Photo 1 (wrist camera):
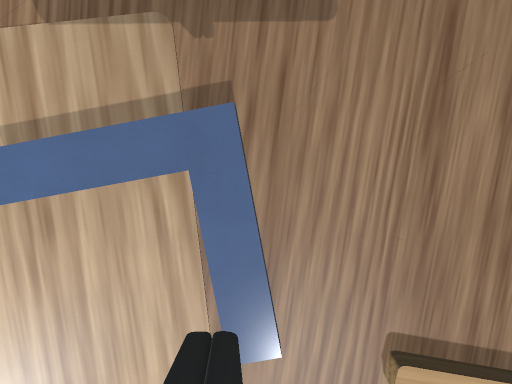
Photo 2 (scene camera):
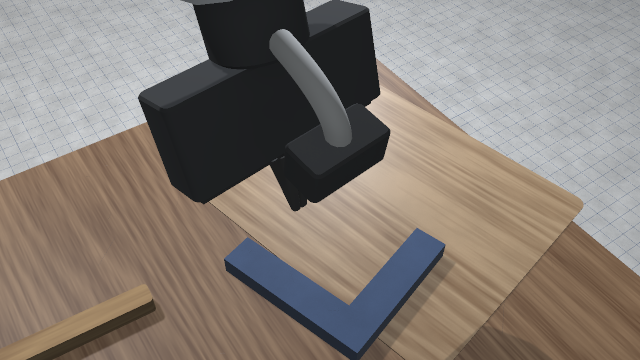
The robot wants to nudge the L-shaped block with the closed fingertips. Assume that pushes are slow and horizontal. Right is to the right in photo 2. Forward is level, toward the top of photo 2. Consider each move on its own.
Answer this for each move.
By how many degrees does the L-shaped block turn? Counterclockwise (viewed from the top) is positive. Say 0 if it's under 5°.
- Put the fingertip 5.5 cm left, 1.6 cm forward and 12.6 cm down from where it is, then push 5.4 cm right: -13
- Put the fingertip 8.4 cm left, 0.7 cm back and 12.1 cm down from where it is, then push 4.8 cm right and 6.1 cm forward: -17
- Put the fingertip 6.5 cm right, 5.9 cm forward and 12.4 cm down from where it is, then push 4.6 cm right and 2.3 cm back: -20
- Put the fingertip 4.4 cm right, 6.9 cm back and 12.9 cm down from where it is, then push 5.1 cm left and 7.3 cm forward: -8
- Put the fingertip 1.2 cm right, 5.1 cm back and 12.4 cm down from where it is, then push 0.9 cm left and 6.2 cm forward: -17
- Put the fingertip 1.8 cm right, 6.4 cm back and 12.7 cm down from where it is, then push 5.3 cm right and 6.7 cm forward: 33
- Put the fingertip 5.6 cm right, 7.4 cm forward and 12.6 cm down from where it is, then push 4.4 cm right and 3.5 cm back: -15
